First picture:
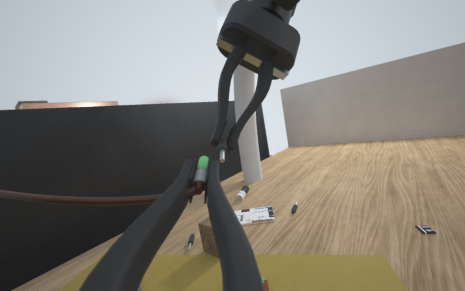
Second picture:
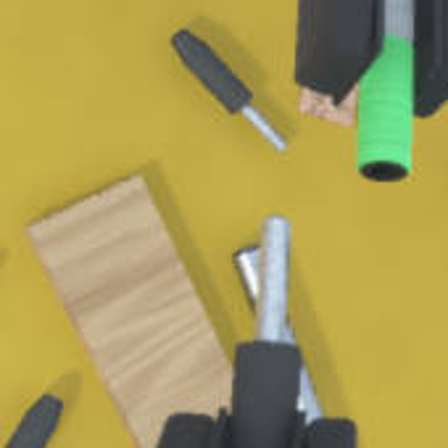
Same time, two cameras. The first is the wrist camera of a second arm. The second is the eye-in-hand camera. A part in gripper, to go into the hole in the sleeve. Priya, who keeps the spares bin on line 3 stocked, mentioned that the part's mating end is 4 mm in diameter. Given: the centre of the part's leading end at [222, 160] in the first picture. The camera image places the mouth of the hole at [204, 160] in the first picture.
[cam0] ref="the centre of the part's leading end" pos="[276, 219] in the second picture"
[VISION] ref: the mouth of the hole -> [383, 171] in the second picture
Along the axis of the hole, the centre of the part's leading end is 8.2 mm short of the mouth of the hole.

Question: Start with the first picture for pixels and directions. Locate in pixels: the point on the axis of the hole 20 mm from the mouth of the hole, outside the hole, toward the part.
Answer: [206, 149]

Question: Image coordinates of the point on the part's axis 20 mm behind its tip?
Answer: [222, 150]

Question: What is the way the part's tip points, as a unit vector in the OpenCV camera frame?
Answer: [0.05, 0.38, -0.92]

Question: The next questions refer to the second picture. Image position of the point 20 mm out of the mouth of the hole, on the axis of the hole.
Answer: [379, 310]

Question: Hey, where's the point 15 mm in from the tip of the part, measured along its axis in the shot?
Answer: [269, 327]

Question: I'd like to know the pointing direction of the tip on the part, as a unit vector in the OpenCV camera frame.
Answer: [0.01, -0.96, 0.29]

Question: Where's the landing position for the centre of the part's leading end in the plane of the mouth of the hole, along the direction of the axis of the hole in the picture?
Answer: [280, 162]

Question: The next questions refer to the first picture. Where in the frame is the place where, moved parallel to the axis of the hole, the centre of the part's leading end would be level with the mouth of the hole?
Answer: [222, 165]

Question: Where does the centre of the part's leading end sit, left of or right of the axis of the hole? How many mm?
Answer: 13.7 mm right

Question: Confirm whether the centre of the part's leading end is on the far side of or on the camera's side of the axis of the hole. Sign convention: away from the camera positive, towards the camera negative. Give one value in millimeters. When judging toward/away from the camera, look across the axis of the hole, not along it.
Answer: +3.1

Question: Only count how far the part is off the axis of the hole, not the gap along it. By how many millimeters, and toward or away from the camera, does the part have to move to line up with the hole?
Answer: 3.1 mm toward the camera.
